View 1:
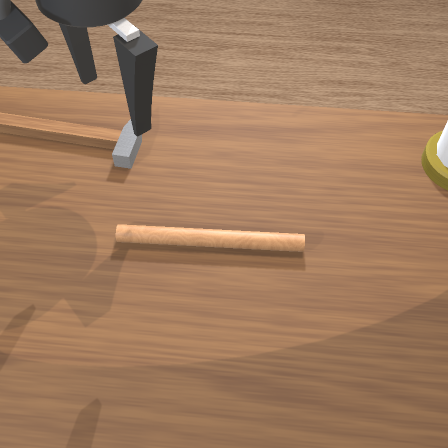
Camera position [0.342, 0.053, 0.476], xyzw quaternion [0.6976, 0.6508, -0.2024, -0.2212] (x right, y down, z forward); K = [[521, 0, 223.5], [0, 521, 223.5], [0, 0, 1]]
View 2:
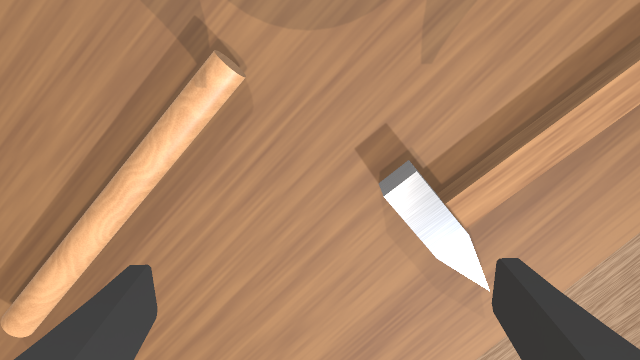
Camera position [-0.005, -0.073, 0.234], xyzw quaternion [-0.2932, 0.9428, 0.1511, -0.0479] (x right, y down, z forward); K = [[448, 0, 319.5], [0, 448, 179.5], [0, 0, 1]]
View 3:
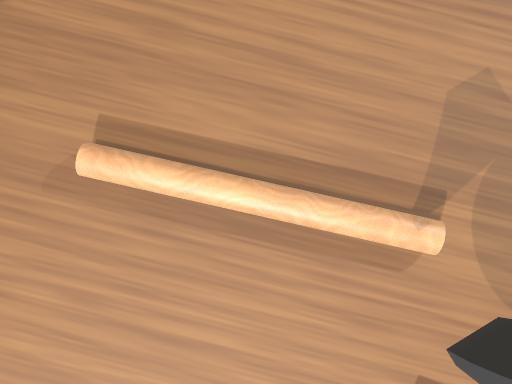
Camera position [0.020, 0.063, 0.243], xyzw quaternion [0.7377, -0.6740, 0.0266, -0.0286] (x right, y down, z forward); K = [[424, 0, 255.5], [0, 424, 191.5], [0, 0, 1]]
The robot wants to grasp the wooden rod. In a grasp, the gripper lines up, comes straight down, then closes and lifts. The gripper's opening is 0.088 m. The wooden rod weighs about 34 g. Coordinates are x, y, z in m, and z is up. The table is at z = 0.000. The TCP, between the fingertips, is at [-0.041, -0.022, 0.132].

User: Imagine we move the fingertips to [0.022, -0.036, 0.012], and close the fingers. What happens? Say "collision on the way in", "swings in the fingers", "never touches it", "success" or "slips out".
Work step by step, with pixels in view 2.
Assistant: Open fingertips: [139, 65] and [322, 62]
Their height above the table: 0.012 m
Way in: clear.
The fingers overlap it by 0.007 m from their tips.
They meet a corner or a slope.
That's too steep for friction to hold.
Answer: slips out

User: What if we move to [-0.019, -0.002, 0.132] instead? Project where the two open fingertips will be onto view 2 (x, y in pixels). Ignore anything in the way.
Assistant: [42, 300] and [378, 294]

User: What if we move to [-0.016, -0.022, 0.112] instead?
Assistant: [99, 208] and [402, 202]
